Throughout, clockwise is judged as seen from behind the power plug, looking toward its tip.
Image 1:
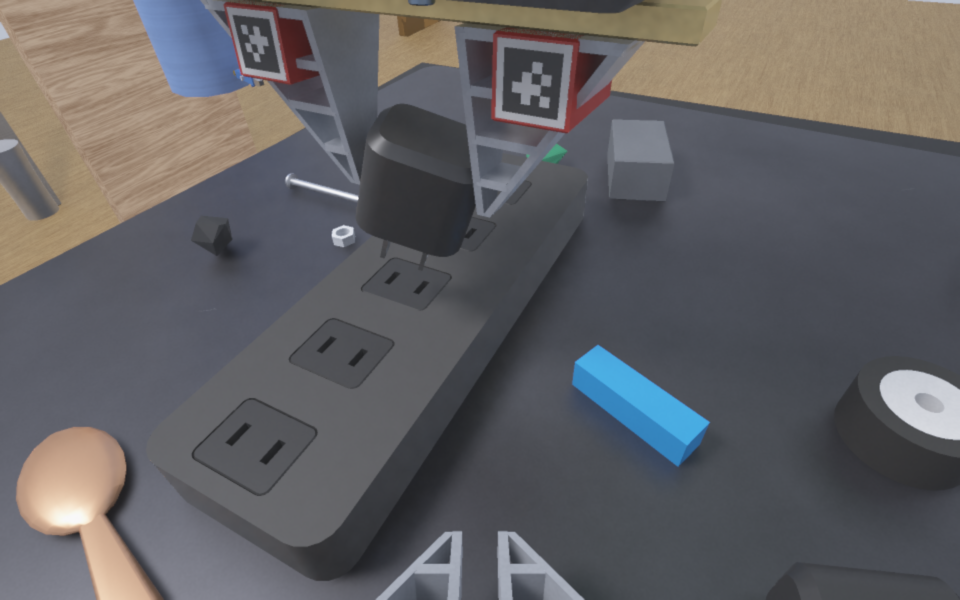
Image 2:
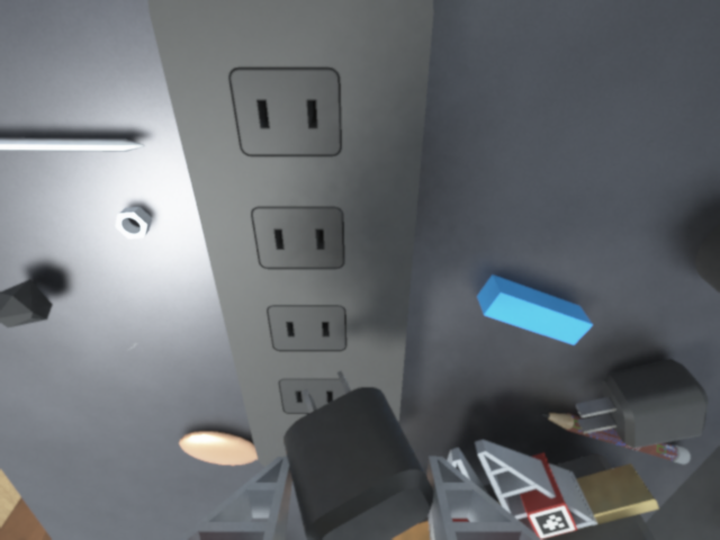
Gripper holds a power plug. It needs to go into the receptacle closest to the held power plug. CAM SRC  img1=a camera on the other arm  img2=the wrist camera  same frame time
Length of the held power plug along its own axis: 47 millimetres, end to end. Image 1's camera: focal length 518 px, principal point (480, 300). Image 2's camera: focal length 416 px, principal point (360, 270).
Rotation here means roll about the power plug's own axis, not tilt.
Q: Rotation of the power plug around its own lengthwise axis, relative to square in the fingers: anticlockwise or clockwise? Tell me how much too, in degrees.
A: anticlockwise, 19°
